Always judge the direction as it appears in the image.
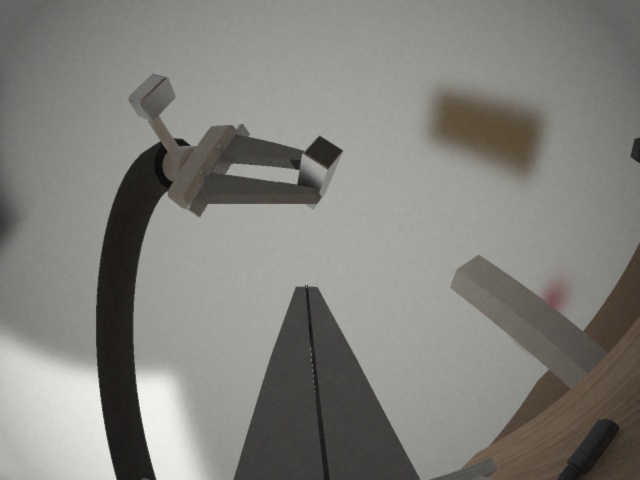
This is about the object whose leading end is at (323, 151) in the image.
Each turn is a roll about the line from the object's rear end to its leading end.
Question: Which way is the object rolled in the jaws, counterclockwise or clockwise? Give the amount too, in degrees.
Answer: clockwise, 12°
